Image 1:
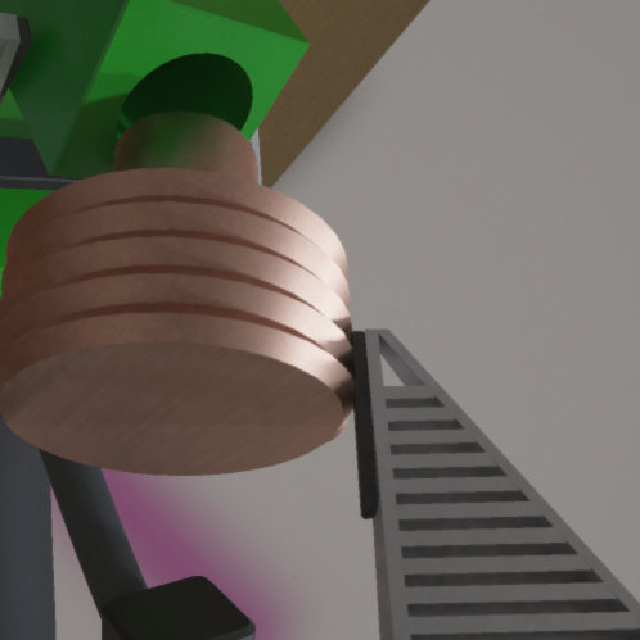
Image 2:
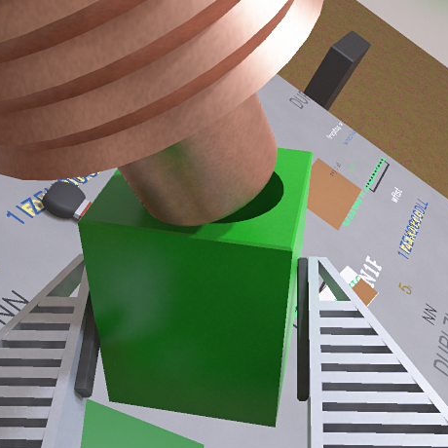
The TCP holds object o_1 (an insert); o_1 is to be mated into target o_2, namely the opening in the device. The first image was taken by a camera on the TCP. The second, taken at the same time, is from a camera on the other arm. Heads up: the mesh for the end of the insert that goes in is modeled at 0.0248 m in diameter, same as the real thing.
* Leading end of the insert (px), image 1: (186, 160)
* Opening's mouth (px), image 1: (186, 116)
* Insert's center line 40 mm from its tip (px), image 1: (177, 365)
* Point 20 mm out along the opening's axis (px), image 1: (235, 198)
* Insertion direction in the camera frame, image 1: [-0.44, -0.80, 0.41]
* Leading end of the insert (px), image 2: (210, 174)
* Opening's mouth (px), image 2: (215, 185)
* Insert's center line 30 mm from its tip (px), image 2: (121, 9)
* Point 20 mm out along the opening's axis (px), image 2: (215, 76)
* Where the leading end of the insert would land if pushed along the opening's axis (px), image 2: (210, 200)
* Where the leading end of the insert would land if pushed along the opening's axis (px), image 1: (175, 140)
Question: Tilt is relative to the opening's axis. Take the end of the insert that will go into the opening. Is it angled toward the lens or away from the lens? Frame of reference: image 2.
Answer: Away from the lens
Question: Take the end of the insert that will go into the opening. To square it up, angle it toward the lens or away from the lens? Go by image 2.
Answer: Toward the lens
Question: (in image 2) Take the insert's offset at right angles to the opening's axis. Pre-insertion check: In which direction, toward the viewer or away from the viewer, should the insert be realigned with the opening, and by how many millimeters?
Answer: Away from the viewer, 5.2 mm
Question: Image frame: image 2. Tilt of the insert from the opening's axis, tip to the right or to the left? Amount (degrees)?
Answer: Right, 23 degrees
